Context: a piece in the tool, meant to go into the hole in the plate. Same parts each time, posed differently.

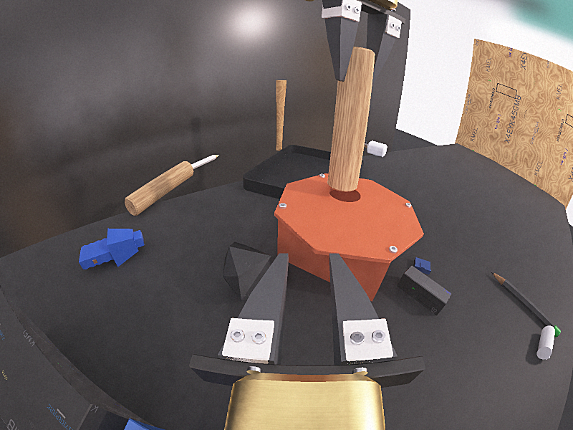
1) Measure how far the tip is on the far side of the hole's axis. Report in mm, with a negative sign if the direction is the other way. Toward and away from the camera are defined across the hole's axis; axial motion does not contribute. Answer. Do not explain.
1.2

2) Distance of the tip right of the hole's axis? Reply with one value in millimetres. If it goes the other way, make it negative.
-4.1

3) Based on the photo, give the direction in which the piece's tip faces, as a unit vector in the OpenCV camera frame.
[-0.04, 0.84, 0.53]

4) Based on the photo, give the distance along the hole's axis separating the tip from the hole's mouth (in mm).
6.7 mm

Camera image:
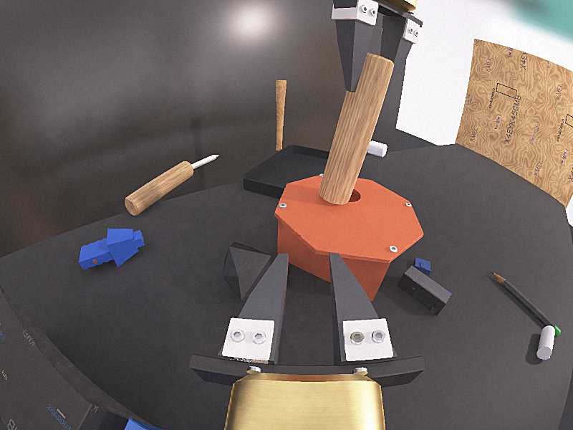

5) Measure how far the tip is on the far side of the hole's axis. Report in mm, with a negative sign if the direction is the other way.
-14.1

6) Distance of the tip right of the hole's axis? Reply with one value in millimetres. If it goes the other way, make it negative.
-10.3

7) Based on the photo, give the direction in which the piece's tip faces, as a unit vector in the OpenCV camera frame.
[-0.18, 0.77, 0.61]

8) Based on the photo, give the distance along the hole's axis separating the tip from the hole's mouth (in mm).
2.0 mm

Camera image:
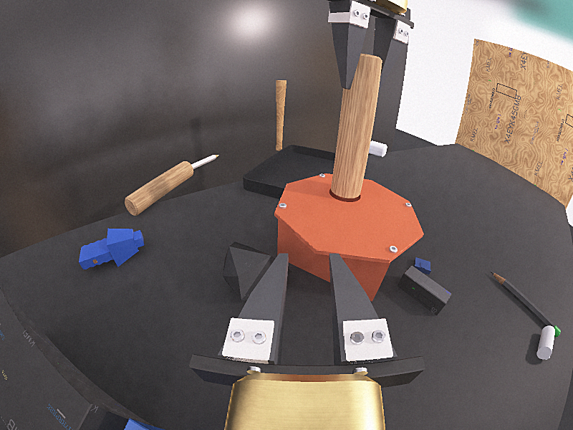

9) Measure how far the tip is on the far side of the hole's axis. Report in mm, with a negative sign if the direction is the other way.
0.0

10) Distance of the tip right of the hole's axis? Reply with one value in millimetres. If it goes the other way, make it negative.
0.0

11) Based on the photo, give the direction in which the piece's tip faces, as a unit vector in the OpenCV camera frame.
[-0.04, 0.82, 0.58]

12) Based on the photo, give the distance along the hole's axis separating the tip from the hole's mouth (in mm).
1.5 mm

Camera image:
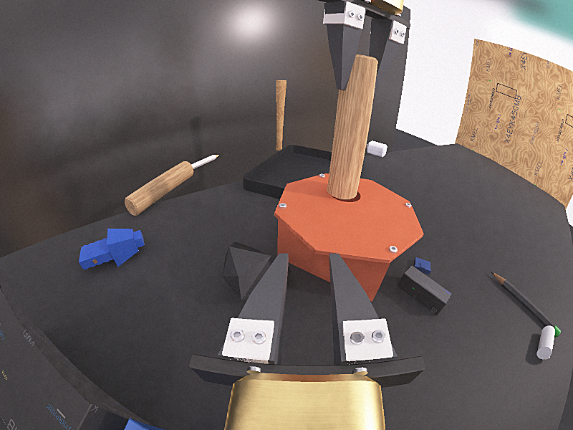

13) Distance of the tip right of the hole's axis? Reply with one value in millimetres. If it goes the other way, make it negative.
-3.4

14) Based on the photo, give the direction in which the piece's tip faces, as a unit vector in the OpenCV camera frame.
[-0.04, 0.82, 0.58]

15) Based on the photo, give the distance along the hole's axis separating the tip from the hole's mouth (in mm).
0.2 mm

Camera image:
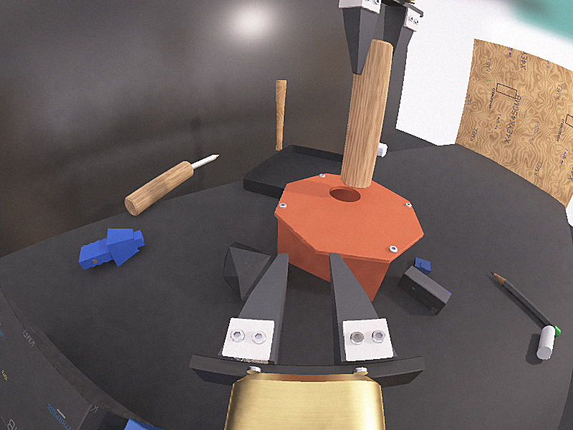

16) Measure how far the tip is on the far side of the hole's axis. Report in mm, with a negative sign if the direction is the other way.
-1.2

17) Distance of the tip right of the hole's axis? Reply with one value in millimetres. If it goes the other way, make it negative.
7.3

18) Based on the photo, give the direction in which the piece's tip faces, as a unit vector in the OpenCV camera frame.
[-0.04, 0.82, 0.58]

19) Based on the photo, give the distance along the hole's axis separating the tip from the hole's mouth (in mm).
14.3 mm

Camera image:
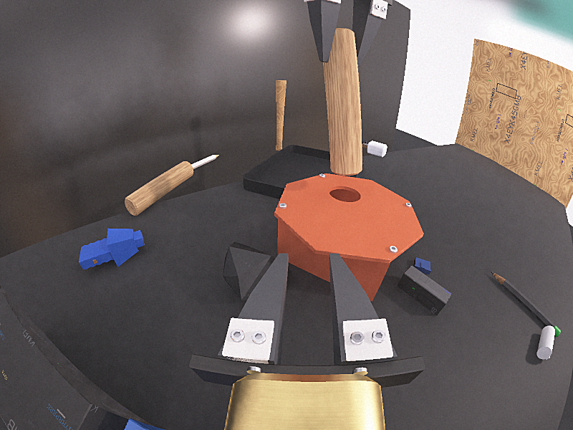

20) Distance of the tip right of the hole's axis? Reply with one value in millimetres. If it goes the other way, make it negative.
-2.3

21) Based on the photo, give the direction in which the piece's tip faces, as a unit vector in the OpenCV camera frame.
[0.10, 0.88, 0.46]

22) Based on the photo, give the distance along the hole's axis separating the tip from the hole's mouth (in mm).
23.2 mm
